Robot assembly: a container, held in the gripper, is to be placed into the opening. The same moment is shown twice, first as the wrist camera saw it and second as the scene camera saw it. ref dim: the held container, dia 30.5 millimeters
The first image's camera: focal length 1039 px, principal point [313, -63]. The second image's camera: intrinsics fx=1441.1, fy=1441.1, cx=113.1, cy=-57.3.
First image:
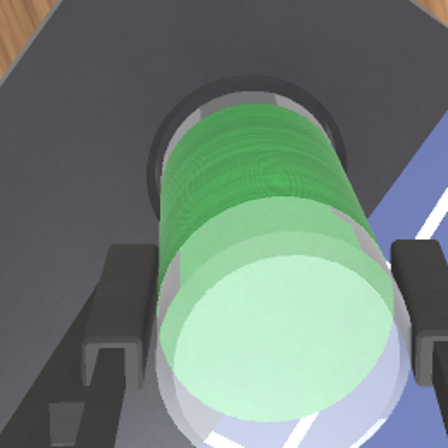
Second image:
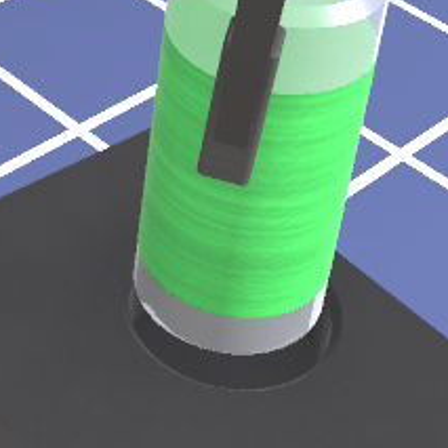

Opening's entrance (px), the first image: [248, 172]
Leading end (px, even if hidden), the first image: [248, 171]
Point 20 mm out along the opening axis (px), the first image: [256, 215]
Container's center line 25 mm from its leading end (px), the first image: [260, 228]
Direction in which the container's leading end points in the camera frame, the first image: [-0.13, -0.13, 0.98]
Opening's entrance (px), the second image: [231, 303]
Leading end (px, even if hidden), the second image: [226, 291]
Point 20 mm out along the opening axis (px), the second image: [247, 209]
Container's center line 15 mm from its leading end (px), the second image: [238, 220]
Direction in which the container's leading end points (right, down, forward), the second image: [-0.08, 0.85, 0.51]
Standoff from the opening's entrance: 2.6 mm
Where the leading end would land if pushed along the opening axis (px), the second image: [224, 302]
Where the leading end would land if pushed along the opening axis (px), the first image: [247, 166]
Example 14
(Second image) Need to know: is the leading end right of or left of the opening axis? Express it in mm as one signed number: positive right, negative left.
-1.0
